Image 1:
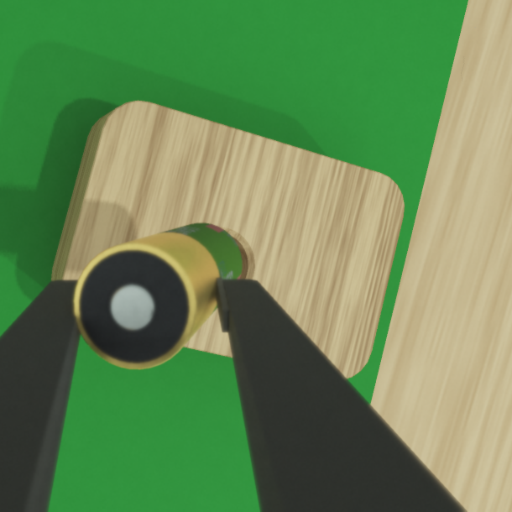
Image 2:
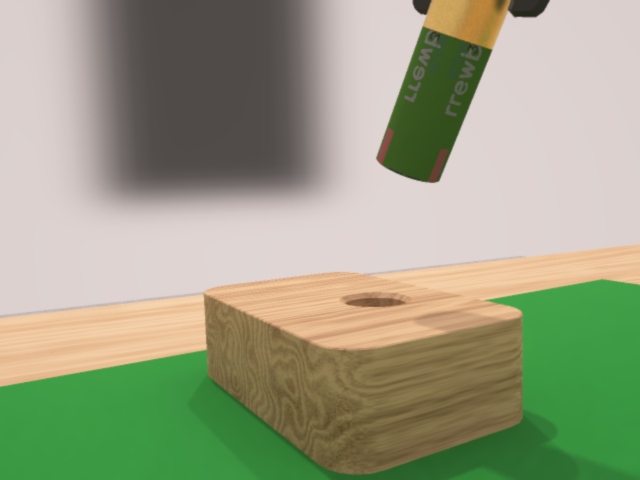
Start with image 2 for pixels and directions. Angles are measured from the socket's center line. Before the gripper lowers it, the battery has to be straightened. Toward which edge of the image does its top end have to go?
Left
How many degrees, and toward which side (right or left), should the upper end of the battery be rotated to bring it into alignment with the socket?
21° to the left
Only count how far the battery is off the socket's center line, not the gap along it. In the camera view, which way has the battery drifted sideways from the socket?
To the right
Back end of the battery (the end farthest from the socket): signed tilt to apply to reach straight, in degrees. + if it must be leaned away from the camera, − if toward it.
16°
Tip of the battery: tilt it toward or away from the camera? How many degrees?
Toward, 16°
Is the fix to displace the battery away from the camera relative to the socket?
Yes
